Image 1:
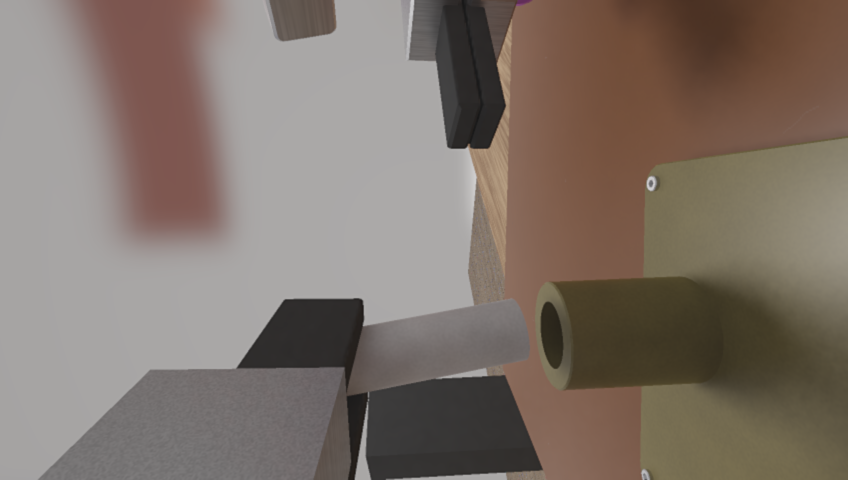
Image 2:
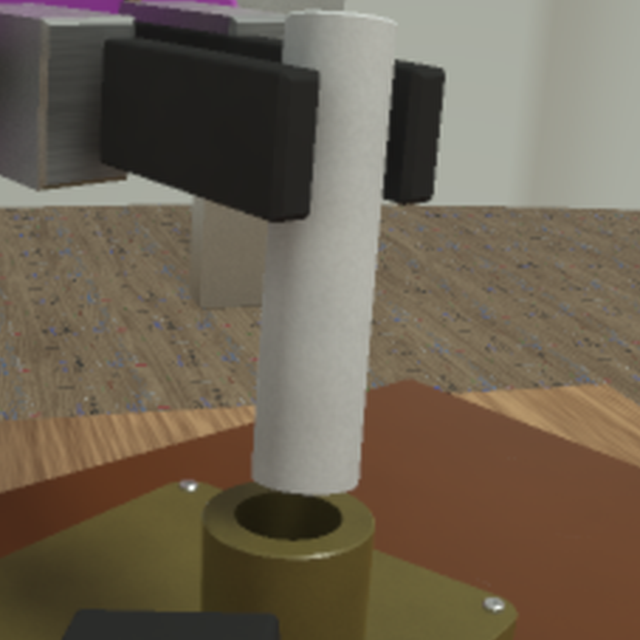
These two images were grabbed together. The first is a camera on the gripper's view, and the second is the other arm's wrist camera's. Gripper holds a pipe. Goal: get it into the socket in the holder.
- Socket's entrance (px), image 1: [550, 334]
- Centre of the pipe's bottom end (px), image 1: [517, 328]
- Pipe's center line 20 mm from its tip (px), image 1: [444, 343]
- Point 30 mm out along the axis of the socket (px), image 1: [435, 340]
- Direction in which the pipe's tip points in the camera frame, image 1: [0.98, -0.16, 0.10]
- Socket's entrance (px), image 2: [288, 515]
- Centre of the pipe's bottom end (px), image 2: [305, 478]
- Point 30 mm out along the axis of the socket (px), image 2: [298, 332]
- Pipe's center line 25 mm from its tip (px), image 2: [316, 315]
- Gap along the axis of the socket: 7.7 mm
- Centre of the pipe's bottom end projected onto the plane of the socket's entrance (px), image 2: [302, 523]
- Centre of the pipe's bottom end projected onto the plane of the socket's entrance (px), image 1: [546, 327]
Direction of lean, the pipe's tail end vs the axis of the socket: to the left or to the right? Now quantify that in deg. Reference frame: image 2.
0°
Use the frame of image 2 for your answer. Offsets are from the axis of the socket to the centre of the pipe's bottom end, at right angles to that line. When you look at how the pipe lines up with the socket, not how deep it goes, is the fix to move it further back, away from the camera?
Yes
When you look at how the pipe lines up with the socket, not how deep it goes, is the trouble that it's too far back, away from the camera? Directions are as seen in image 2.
No
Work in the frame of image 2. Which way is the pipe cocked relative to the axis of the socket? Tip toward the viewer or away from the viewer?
Toward
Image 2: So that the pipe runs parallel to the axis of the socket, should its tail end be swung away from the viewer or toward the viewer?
Toward
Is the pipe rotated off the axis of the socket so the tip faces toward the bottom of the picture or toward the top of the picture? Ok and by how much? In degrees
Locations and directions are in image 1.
Up, 8°
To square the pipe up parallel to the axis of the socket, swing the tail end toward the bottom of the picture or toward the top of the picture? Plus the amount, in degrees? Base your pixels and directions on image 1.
Up, 8°
